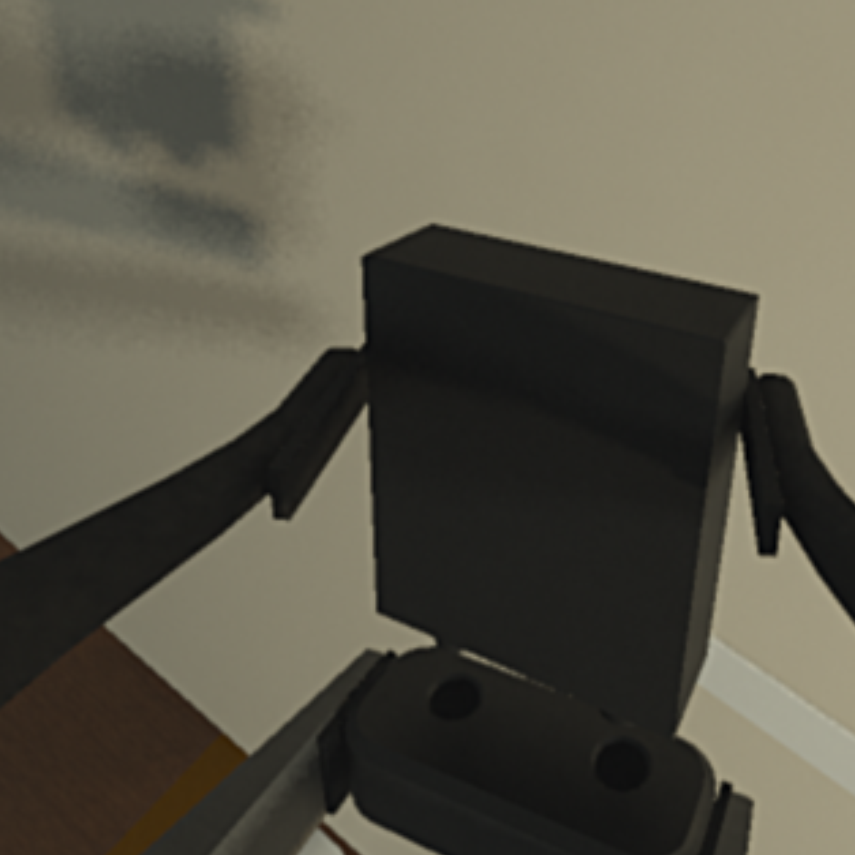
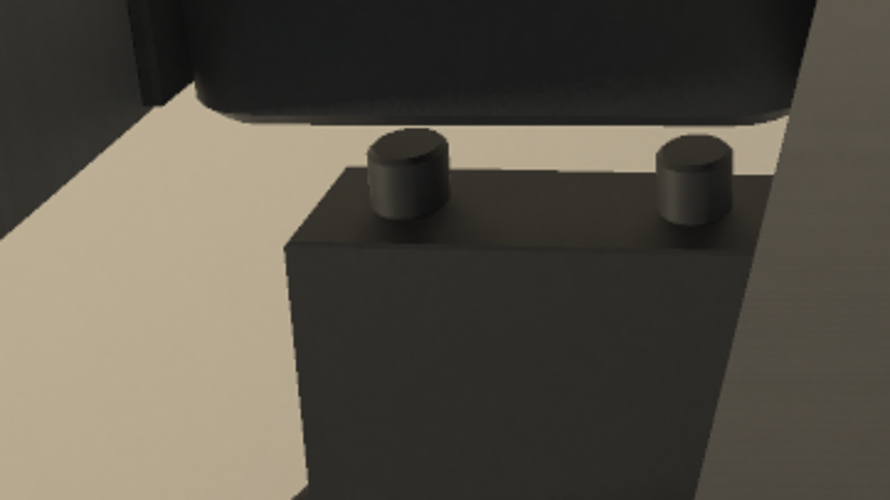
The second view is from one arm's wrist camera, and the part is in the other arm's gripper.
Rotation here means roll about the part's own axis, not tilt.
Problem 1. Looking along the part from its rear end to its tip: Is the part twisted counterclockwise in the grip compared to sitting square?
No
